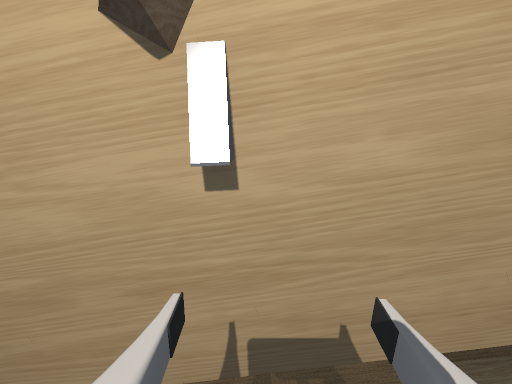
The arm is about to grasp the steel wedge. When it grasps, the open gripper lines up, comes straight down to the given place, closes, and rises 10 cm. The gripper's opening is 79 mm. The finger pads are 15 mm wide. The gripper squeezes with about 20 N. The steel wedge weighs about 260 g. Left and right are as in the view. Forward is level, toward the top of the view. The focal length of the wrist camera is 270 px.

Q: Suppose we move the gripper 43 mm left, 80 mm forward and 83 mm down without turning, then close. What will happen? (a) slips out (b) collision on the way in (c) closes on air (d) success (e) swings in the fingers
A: c
